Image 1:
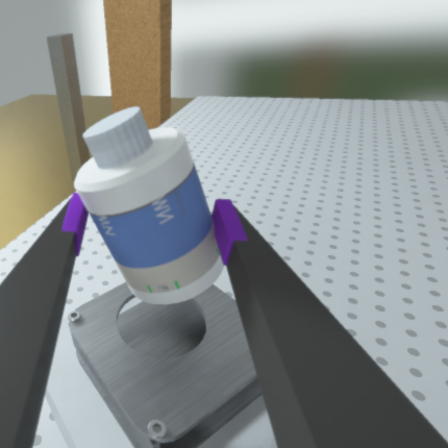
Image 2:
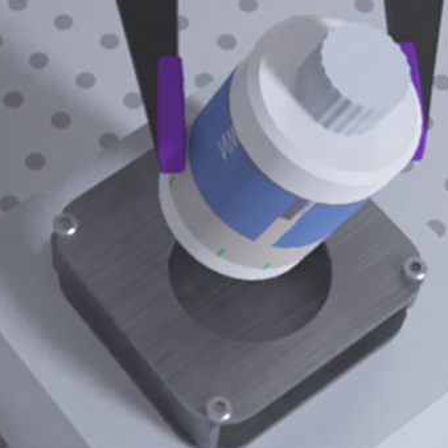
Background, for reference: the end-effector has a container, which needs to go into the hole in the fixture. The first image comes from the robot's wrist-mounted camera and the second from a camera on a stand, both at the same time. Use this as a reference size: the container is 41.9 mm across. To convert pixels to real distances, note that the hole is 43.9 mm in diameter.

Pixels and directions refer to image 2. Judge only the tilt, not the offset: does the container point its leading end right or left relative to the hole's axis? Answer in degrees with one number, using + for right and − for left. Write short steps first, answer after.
Leading end at (234, 204)
50 mm back along its center line: (326, 107)
If it were straight, that would be at (252, 90)
The difference has a component of 75.9 px right
At about 4.6 px/mm, that's 75.9 / 4.6 = 16.5 mm
Its rear end leans asin(16.5 / 50) = 19° that way, so its leading end points left
=> -19
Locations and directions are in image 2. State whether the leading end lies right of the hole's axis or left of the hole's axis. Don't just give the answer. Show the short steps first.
Leading end at (234, 204), hole at (250, 267)
Gap along the axis ≈ 32.3 mm
Pushed straight in, it lands at (225, 264)
Its miss has a component of 24.7 px left
Scale that way ≈ 3.77 px/mm
Offset = 24.7 / 3.77 = 6.6 mm
=> Left
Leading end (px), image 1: (175, 271)
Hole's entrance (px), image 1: (160, 319)
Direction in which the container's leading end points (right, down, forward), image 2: [-0.32, 0.41, 0.86]
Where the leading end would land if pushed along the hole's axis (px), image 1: (174, 320)
